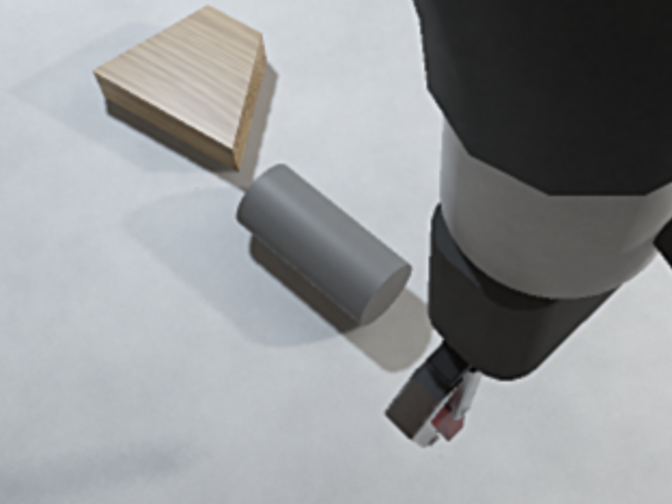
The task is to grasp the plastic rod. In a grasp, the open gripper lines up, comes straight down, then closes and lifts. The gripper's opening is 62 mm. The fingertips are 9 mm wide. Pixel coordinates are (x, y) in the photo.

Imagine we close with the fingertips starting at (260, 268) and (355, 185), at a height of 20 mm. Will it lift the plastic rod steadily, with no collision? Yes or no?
Yes
